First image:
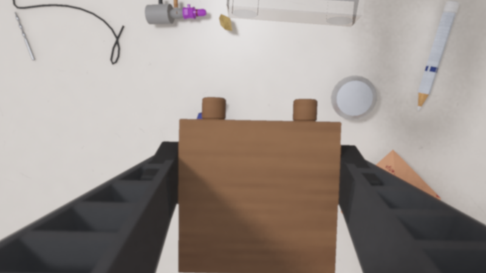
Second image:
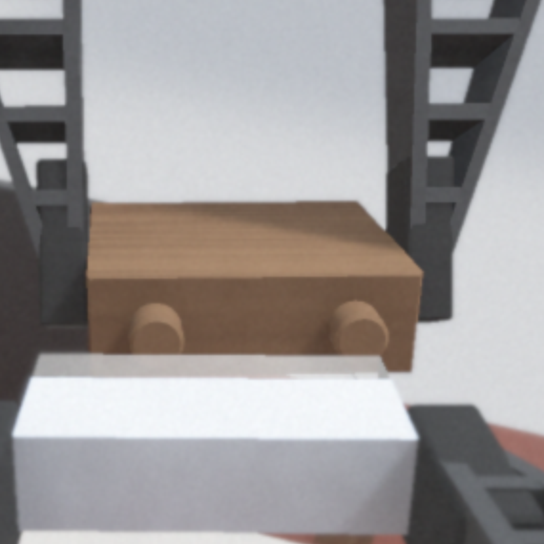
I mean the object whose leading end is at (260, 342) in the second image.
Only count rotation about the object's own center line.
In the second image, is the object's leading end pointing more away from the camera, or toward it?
Toward
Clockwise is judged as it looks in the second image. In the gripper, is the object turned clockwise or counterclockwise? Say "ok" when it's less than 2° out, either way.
ok
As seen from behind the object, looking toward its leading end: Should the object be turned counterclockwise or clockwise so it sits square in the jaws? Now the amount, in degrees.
0°
